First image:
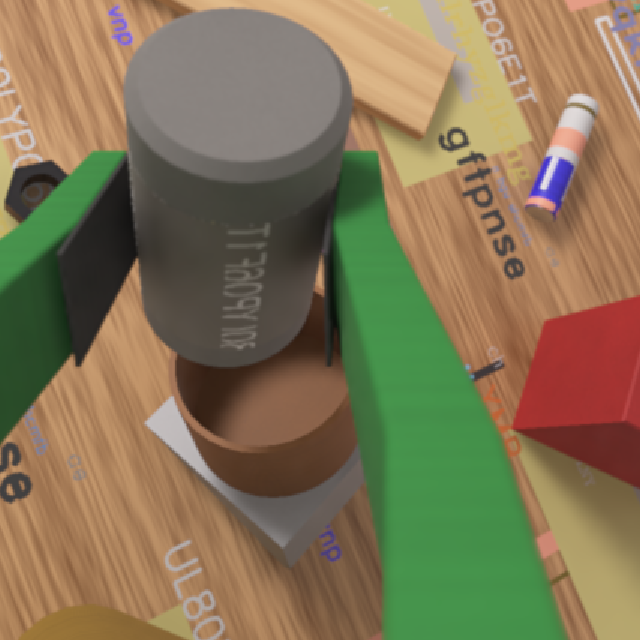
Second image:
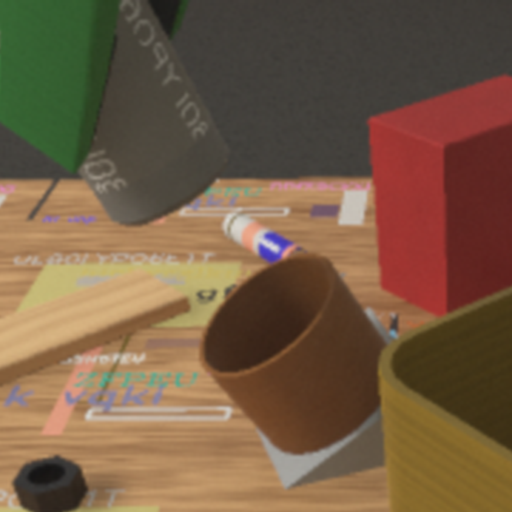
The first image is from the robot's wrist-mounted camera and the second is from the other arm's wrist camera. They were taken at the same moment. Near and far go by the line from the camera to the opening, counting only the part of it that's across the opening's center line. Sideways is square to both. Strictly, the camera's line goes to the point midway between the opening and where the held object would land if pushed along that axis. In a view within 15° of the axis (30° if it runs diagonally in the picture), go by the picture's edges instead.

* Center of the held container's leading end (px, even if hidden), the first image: [227, 294]
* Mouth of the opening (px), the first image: [265, 359]
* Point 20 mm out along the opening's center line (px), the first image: [255, 319]
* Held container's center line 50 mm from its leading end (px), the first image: [237, 137]
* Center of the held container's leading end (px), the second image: [173, 191]
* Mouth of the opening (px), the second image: [265, 313]
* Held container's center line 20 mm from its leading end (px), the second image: [122, 107]
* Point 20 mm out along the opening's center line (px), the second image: [219, 255]
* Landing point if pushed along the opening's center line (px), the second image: [274, 319]
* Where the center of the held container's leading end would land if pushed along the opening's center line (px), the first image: [252, 380]
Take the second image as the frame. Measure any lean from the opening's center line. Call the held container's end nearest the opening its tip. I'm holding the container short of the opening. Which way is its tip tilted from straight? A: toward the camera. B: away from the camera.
A
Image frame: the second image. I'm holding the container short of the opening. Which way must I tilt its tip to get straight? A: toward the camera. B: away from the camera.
B
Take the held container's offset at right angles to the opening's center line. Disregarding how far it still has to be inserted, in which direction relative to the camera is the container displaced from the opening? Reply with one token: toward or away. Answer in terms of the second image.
toward
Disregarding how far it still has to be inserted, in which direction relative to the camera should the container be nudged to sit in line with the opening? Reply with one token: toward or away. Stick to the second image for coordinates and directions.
away
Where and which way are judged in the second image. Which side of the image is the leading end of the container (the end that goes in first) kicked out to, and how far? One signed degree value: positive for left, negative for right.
8°
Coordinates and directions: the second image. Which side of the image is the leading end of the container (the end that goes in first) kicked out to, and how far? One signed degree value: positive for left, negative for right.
8°
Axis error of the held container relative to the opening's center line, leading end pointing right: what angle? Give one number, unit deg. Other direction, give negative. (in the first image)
-9
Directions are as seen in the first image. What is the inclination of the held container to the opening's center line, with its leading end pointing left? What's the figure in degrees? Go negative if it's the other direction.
9
